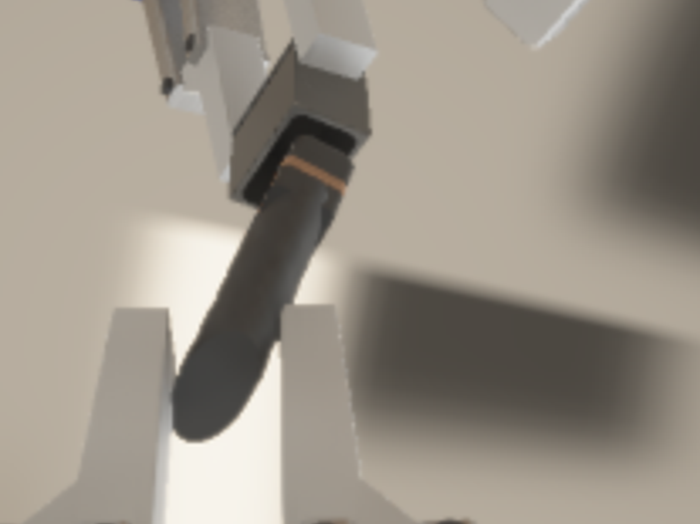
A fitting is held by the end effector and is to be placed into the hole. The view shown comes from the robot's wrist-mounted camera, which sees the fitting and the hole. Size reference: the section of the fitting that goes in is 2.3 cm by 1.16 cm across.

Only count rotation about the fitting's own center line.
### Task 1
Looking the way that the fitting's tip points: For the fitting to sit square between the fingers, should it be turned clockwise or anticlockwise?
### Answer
Anticlockwise
